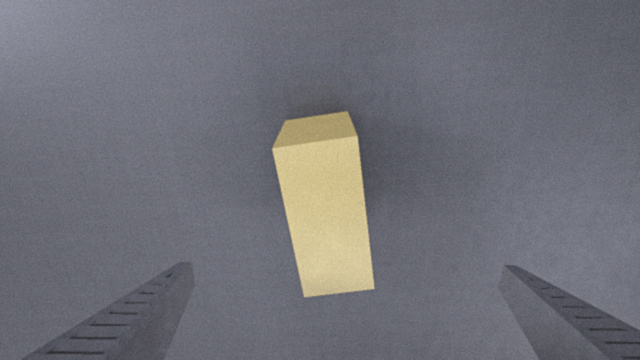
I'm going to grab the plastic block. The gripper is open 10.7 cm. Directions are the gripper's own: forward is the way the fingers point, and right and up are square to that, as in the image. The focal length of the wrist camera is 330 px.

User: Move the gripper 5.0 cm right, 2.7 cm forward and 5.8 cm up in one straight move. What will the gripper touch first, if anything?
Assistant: The plastic block
